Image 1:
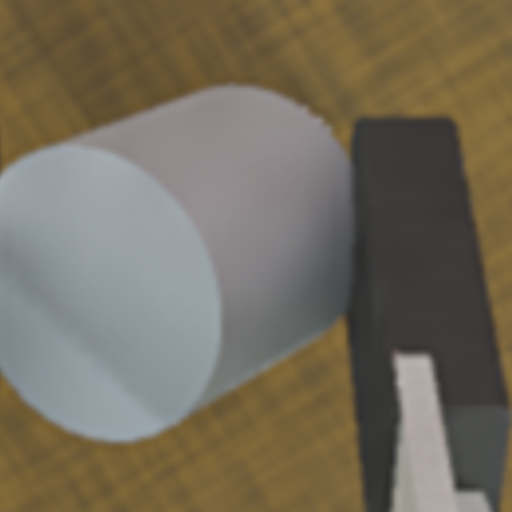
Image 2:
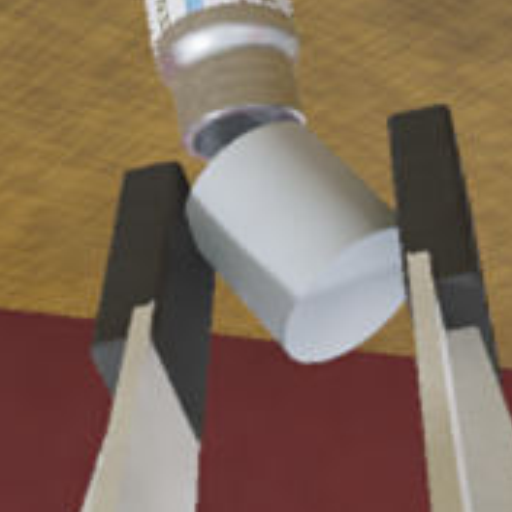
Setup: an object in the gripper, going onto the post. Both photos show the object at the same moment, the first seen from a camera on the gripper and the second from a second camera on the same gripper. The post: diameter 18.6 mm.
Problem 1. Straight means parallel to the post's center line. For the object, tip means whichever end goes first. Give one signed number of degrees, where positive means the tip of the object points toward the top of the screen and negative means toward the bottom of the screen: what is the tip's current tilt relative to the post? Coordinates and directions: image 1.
9
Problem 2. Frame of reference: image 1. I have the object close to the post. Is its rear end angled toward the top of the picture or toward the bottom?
Bottom
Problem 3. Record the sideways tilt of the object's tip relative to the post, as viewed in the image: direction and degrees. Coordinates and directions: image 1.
Right, 29°
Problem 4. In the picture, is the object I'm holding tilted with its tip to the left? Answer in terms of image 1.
No
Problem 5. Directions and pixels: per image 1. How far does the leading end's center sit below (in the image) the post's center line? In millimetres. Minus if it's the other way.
-1.9
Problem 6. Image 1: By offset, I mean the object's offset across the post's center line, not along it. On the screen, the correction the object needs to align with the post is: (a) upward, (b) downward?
(b) downward
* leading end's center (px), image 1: (249, 219)
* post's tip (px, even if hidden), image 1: (245, 231)
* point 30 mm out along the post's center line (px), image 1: (237, 271)
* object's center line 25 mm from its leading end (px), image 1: (90, 295)
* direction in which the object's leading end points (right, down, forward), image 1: [0.53, -0.26, 0.81]
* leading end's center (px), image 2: (252, 187)
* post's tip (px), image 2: (243, 136)
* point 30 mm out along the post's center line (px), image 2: (278, 326)
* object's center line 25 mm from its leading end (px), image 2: (356, 296)
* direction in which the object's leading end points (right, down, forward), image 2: [-0.59, -0.62, 0.52]
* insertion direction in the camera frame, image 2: [-0.18, -0.91, 0.36]
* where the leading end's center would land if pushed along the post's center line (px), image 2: (243, 142)
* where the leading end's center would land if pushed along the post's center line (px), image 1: (250, 211)
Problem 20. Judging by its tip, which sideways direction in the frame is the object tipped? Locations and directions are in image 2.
Left
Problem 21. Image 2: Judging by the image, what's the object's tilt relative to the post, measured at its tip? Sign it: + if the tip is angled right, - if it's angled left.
-27°
